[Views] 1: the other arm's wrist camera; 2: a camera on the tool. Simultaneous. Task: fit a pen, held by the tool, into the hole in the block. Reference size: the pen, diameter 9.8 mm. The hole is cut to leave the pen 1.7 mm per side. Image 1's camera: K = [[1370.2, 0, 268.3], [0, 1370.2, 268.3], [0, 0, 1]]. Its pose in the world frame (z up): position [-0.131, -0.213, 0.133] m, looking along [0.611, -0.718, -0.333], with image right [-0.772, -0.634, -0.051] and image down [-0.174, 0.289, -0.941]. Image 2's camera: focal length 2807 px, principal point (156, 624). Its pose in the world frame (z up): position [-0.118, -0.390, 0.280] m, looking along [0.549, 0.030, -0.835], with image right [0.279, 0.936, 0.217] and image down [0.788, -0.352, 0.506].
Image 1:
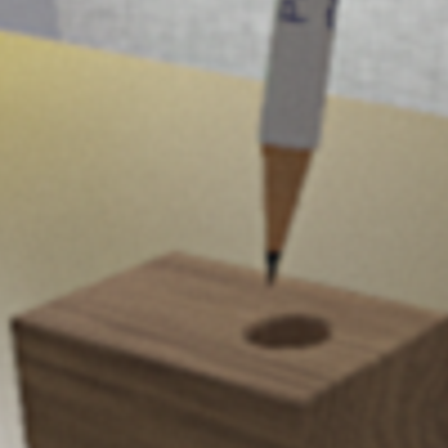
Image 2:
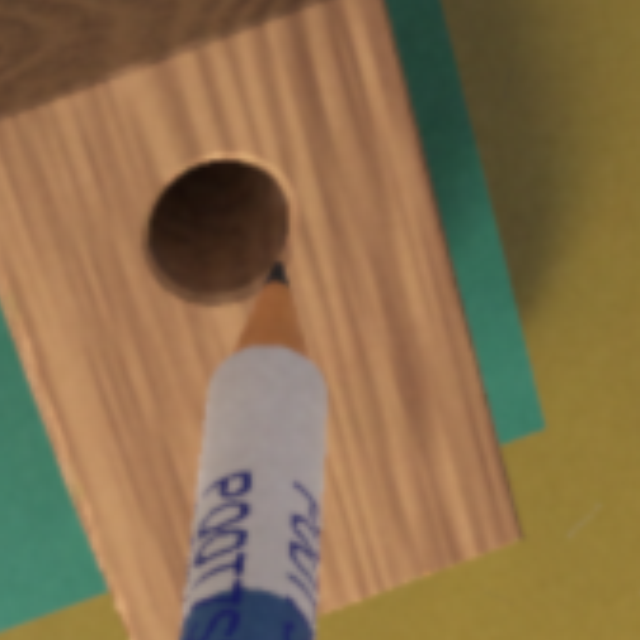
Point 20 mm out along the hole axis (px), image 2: (278, 322)
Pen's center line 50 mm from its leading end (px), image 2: (250, 607)
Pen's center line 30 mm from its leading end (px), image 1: (295, 87)
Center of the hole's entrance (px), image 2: (221, 230)
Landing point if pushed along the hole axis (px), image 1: (272, 336)

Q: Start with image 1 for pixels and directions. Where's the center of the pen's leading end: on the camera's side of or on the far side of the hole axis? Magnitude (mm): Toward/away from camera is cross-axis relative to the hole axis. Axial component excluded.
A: Camera's side, 1.6 mm

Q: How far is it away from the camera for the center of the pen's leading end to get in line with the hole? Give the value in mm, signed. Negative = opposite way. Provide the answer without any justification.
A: 1.6

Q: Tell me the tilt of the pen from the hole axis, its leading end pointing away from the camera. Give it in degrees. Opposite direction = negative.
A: -14.6

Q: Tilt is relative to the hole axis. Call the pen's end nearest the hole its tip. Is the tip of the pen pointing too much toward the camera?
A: Yes
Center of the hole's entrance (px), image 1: (289, 331)

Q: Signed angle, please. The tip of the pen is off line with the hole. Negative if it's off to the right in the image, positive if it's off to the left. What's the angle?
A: 10.5°

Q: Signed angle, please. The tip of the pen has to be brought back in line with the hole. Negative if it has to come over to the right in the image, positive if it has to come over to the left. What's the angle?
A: -10.5°
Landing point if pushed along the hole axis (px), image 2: (254, 229)
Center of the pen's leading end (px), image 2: (278, 266)
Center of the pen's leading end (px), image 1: (269, 285)
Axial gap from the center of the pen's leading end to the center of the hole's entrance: 8.4 mm
